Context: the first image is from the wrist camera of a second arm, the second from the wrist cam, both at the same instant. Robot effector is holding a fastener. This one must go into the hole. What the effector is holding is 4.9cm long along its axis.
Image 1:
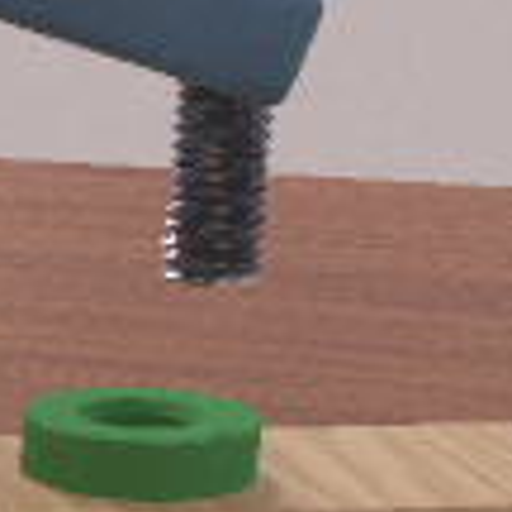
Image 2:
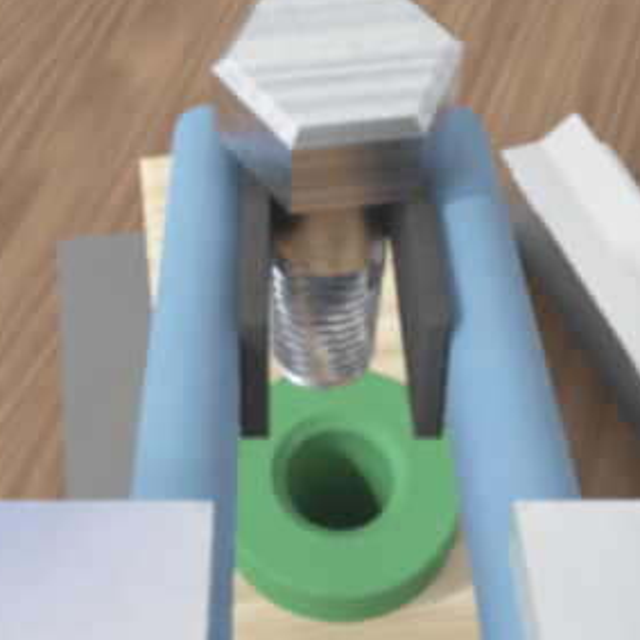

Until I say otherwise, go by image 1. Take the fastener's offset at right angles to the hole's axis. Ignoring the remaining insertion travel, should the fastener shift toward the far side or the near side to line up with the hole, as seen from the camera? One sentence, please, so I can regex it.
It should shift toward the near side.

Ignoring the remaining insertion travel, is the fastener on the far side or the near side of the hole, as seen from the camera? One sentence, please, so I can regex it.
It is on the far side.

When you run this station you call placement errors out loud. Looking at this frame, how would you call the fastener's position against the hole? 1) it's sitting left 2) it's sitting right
2

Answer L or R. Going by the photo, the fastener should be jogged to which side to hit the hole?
L

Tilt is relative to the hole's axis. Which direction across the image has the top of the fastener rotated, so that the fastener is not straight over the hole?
Left
